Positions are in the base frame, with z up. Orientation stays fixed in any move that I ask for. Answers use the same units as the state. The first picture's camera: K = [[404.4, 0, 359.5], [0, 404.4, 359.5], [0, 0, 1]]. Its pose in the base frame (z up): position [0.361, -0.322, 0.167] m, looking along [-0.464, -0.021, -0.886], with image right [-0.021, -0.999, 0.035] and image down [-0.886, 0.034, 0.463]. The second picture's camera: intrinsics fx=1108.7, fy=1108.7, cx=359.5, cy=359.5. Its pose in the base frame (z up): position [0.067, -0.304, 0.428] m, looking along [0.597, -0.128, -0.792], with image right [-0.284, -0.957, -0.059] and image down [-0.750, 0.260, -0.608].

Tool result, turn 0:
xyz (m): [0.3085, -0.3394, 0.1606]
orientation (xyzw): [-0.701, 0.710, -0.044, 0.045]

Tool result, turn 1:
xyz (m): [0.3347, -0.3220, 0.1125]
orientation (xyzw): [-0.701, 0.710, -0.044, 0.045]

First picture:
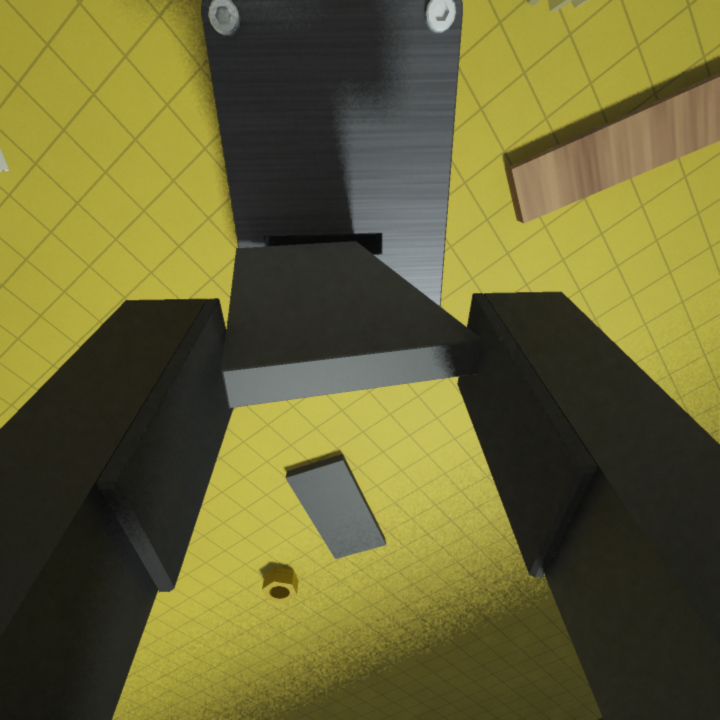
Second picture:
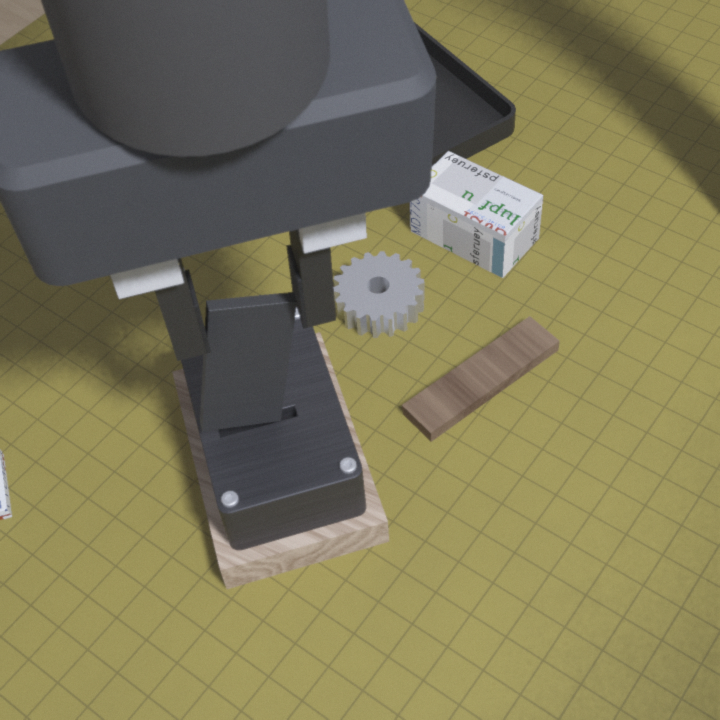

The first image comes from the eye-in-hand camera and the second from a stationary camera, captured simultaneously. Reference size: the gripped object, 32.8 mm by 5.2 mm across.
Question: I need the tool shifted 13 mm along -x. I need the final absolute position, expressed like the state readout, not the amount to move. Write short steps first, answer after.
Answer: Now at [0.3347, -0.3220, 0.1125]
Move by [-0.0130, 0.0000, 0.0000]
x: 0.3347 - 0.0130 = 0.3217
y: -0.3220 + 0.0000 = -0.3220
z: 0.1125 + 0.0000 = 0.1125
So: [0.3217, -0.3220, 0.1125]
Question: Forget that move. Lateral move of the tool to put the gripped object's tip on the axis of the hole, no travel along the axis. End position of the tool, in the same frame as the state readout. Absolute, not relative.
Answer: [0.3359, -0.3289, 0.1125]
